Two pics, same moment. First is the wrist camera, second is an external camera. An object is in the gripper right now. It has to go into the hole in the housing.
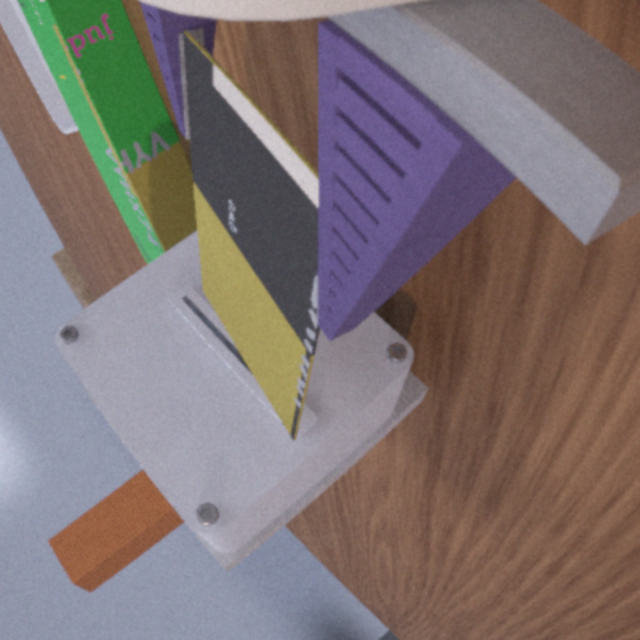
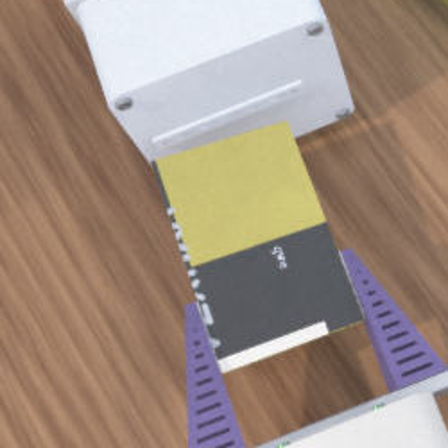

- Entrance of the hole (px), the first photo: (237, 354)
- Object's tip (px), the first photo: (245, 360)
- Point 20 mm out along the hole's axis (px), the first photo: (230, 321)
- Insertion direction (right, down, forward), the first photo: [0.05, 0.55, 0.83]
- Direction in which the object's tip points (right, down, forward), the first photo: [-0.04, 0.59, 0.80]
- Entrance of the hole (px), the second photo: (231, 116)
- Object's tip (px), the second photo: (220, 140)
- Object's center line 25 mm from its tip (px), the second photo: (241, 197)
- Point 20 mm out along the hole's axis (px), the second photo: (247, 159)
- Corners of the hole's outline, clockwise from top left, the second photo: (163, 142), (295, 89), (296, 91), (165, 144)
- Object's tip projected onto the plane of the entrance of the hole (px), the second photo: (213, 121)
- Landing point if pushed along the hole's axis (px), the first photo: (248, 373)

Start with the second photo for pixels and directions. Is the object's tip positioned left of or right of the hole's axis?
Left

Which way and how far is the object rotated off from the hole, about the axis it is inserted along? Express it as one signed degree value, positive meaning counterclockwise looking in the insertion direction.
-12°

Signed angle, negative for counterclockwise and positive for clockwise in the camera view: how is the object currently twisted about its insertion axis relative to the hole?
12°

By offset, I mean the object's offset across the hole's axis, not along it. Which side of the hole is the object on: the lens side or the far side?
the lens side

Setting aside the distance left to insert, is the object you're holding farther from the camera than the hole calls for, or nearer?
Nearer

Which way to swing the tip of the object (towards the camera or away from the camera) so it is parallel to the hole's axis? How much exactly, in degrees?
6° away
